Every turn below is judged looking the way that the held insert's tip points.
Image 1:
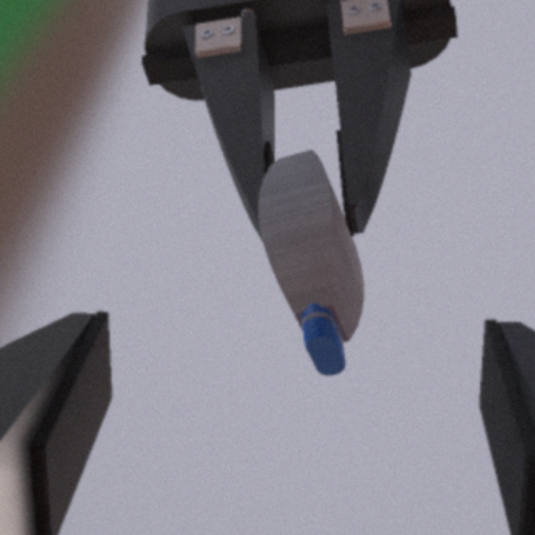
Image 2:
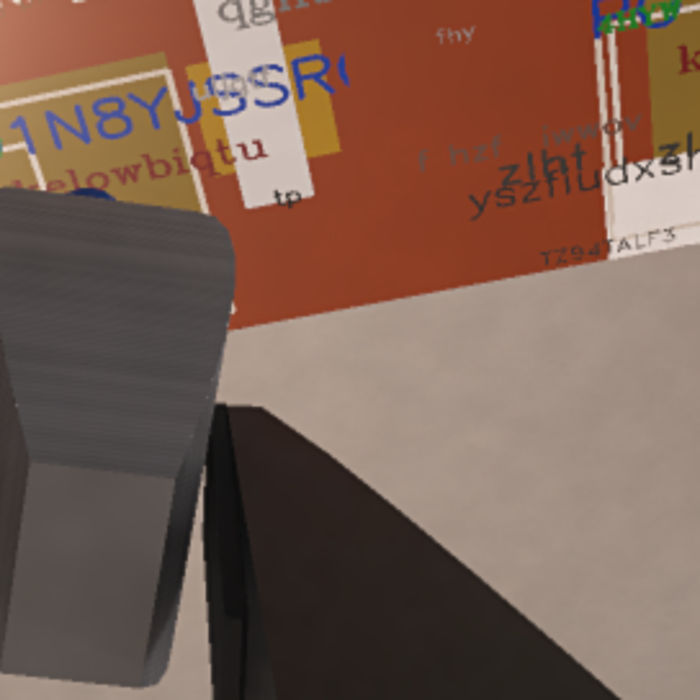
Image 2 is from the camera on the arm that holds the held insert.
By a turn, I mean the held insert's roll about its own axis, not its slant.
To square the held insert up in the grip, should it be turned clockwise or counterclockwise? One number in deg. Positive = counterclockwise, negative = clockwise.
+7
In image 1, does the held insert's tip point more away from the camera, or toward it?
Toward
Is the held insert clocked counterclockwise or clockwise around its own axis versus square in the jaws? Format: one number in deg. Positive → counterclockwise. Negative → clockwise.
-7
